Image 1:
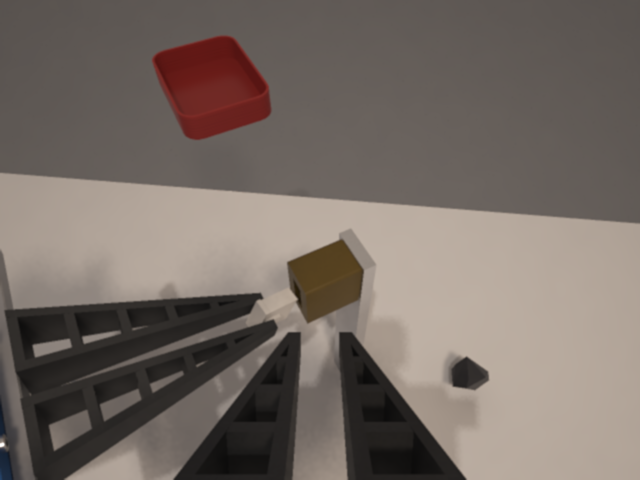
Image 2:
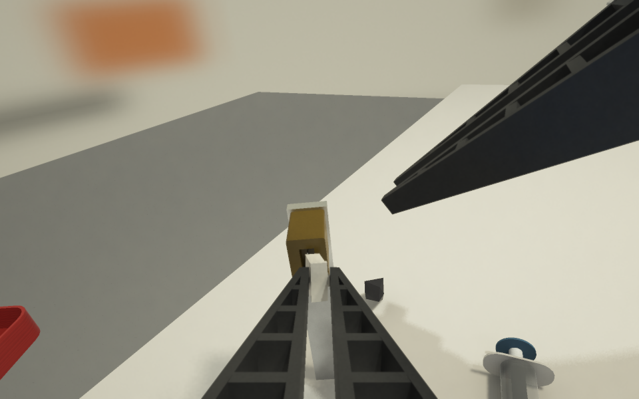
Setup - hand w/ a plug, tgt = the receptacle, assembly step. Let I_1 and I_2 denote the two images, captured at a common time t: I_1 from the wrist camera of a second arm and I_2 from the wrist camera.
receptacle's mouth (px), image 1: (297, 293)
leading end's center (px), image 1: (287, 302)
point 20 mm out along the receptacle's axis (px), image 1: (256, 312)
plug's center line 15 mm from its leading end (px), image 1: (260, 316)
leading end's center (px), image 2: (312, 269)
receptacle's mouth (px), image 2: (308, 262)
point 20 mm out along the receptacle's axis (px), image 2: (306, 291)
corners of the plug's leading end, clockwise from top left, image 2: (305, 254), (319, 253), (319, 284), (306, 286)
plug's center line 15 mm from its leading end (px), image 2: (318, 280)
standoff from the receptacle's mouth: 5.8 mm
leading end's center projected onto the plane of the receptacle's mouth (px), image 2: (312, 261)
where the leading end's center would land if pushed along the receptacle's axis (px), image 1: (299, 297)
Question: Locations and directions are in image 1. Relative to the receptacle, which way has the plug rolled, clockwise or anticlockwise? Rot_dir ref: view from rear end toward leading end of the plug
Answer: clockwise
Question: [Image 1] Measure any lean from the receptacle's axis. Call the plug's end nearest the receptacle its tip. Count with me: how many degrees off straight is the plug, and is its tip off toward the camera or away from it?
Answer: 25.1 degrees, away from the camera.
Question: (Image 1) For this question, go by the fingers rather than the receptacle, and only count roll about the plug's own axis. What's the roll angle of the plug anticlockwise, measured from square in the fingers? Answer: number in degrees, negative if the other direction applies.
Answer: 1.2
